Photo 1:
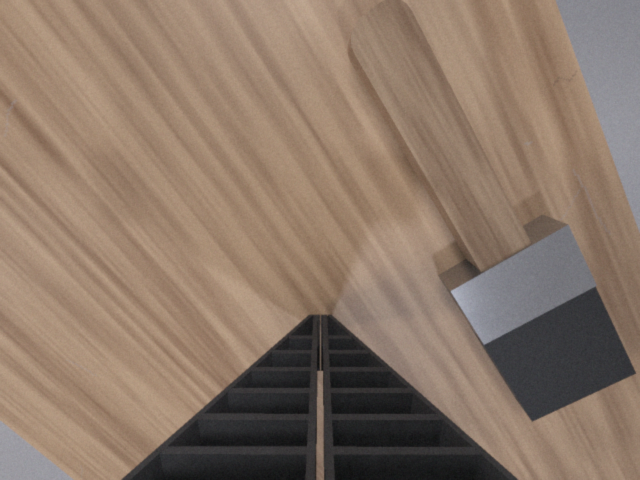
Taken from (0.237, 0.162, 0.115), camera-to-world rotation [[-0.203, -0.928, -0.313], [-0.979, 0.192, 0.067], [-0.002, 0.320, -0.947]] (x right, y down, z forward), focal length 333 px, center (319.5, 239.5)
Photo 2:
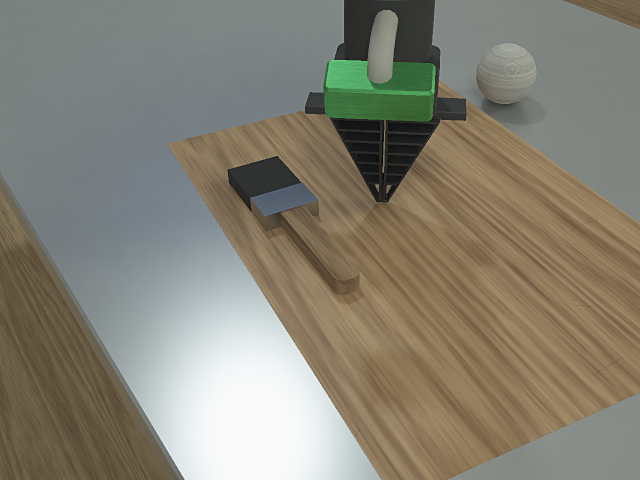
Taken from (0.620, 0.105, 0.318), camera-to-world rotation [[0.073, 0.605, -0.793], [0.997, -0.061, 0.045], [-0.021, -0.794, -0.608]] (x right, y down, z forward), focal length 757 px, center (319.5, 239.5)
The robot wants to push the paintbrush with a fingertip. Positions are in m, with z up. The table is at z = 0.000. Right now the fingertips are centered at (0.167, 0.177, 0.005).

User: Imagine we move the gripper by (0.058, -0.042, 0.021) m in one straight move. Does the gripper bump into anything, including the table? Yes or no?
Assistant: No

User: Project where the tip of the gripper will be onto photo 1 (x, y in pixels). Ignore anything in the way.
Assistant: (434, 155)

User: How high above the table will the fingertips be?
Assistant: 0.026 m

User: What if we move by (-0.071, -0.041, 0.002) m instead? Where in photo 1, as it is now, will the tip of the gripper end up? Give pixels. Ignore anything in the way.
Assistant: (445, 449)

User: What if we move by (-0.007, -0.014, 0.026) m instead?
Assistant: (367, 385)
